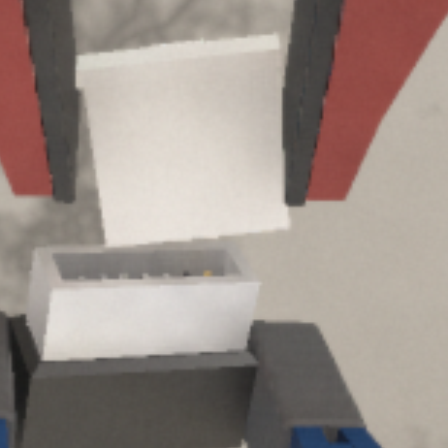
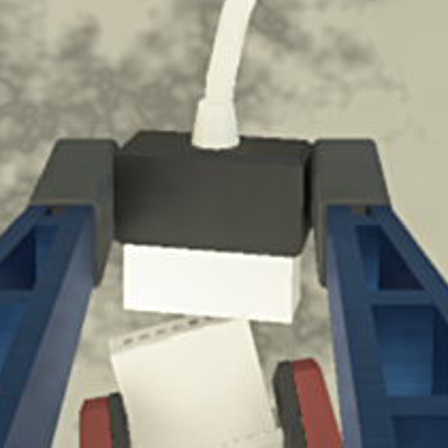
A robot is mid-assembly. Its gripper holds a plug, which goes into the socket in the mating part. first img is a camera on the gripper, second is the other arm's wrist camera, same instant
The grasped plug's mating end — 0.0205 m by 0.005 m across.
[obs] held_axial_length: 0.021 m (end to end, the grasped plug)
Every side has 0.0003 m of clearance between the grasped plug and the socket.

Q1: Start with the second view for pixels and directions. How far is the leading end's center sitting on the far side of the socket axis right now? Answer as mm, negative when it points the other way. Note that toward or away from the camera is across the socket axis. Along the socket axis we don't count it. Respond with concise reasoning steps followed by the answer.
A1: The second view: leading end at (177, 326), socket at (213, 303)
The first view: leading end at (197, 230), socket at (147, 264)
Let g be the gap along the axis, d the offset away from the second view's camera, and s the offset to the right in the second view
s ≈ -5.2 mm
In the second view it looks 3.3 mm out along the axis: 0.93 g - 0.37 d - 0.01 s = 3.3
In the first view it looks 4.7 mm out along the axis: 0.86 g + 0.51 d - 0.08 s = 4.7
Solving: g = 4.1 mm, d = 1.5 mm
=> 1.5

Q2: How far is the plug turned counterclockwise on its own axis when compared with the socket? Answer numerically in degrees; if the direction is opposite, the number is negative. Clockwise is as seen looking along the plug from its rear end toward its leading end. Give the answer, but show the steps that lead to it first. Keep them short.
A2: Across its leading end, its midline runs from (109, 346) to (244, 307)
Matched to the socket, that would run from (112, 335) to (243, 318)
So it's rolled about 17° clockwise
=> -17

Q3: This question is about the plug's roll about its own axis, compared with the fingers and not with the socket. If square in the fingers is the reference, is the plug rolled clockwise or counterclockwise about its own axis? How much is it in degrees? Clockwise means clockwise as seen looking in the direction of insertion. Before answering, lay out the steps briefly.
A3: Across its leading end, its midline runs from (109, 346) to (244, 307)
Square in the fingers, that would run from (109, 347) to (244, 306)
So it's rolled about 1° counterclockwise
=> 1° counterclockwise

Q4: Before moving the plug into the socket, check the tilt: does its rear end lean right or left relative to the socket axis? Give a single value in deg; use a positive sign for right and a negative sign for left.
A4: 15

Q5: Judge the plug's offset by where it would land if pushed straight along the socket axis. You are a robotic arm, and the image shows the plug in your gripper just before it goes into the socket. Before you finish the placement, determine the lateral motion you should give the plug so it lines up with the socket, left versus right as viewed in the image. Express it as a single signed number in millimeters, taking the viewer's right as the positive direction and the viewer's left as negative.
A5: +5.2 mm

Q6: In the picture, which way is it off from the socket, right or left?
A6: left

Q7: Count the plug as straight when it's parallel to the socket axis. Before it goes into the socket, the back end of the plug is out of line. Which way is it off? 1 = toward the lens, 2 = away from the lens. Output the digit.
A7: 2

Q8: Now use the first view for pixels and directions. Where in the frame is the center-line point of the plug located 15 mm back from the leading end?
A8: (183, 105)

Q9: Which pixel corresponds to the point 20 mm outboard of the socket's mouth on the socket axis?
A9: (175, 105)

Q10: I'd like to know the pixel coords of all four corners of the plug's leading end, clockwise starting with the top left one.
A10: (108, 230), (286, 212), (289, 230), (106, 249)

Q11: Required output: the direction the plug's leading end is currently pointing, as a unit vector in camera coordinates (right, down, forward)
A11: [0.11, 0.92, 0.38]

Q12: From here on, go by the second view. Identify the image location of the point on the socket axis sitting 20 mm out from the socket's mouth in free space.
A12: (211, 435)

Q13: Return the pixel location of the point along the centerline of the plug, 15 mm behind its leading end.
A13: (201, 414)

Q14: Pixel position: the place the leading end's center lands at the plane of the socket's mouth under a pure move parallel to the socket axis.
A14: (177, 299)

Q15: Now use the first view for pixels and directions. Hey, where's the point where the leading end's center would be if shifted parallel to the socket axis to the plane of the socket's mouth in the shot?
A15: (191, 261)
